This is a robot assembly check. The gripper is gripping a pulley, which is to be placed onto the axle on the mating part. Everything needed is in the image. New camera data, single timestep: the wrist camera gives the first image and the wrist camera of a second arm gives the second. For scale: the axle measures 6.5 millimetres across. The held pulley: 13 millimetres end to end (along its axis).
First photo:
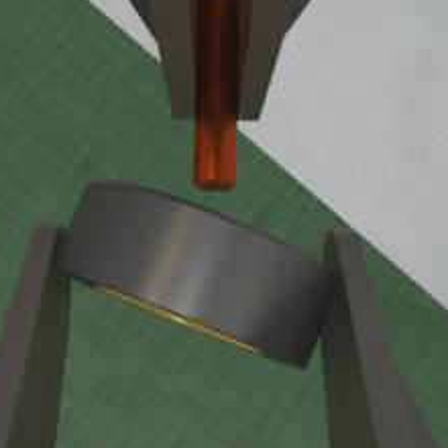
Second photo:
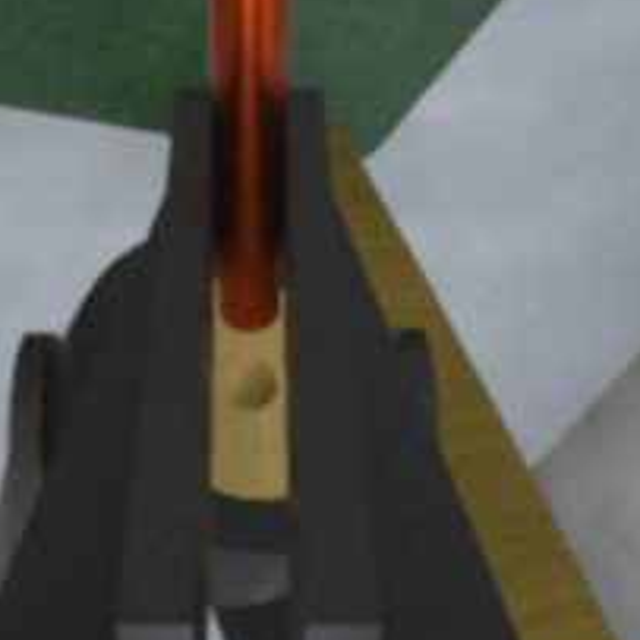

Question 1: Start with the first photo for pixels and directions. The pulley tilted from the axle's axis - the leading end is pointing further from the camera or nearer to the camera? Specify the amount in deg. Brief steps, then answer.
If it were straight, the pulley would be seen about 79° from end-on
It's seen about 82° from end-on
Its rear end leans 82 - 79 = 3° further from the camera, so its leading end points nearer to the camera
Answer: Nearer, 3 degrees
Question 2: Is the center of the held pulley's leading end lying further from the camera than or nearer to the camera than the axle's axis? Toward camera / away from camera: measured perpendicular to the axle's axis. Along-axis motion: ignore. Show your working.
The first photo: leading end at (213, 232), axle at (215, 187)
The second photo: leading end at (246, 380), axle at (249, 308)
Let g be the gap along the axis, d the offset away from the first photo's camera, and s the offset to the right in the first photo
s ≈ -0.2 mm
In the first photo it looks 6.3 mm out along the axis: 0.97 g + 0.24 d = 6.3
In the second photo it looks 7.4 mm out along the axis: 0.54 g - 0.84 d + 0.01 s = 7.4
Solving: g = 7.5 mm, d = -4.0 mm
Answer: Nearer
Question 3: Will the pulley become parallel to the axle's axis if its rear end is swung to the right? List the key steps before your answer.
Leading end at (213, 232)
10 mm back along its center line: (186, 298)
If it were straight, that would be at (212, 302)
The difference has a component of 25.6 px to the left
At about 7.17 px/mm, that's 25.6 / 7.17 = 3.6 mm
Its rear end leans asin(3.6 / 10) = 21° that way, so its leading end points to the right
Answer: Yes
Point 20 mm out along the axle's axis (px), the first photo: (213, 323)
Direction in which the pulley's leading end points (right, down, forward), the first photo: [0.37, -0.92, 0.12]
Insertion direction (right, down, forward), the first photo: [0.02, -0.98, 0.18]
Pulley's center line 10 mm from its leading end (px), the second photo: (214, 420)
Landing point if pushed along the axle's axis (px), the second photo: (246, 341)
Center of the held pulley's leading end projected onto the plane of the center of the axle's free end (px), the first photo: (213, 180)
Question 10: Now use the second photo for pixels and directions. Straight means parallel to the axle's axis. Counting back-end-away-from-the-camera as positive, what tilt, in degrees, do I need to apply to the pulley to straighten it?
-3 degrees
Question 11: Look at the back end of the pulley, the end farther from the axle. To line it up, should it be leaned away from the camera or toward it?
Toward it
